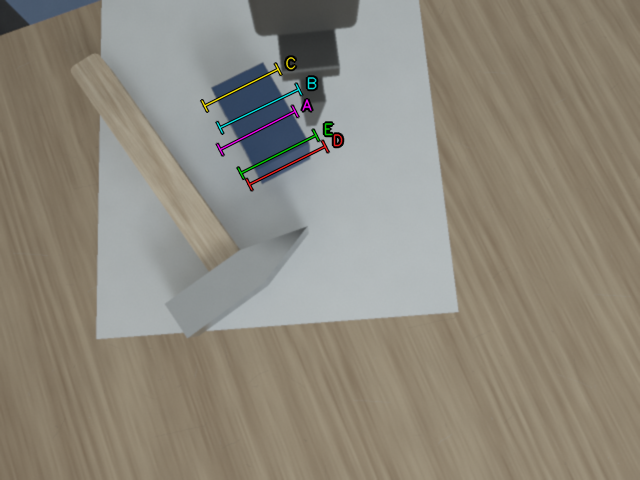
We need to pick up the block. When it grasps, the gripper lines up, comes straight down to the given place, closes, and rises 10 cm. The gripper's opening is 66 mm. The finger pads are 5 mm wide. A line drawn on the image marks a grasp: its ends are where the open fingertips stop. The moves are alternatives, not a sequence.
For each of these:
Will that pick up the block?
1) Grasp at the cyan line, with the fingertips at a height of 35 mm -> No
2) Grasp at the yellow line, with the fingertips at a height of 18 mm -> Yes
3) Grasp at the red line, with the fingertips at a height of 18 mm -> No
